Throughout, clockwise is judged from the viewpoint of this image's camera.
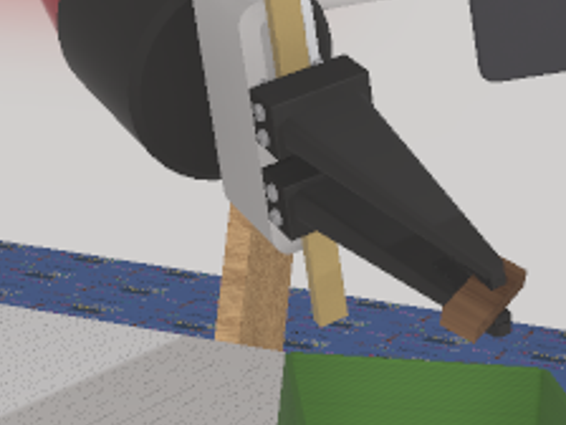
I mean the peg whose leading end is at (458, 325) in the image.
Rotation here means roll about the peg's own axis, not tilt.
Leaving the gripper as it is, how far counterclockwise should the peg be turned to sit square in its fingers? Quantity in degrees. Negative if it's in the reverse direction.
+19
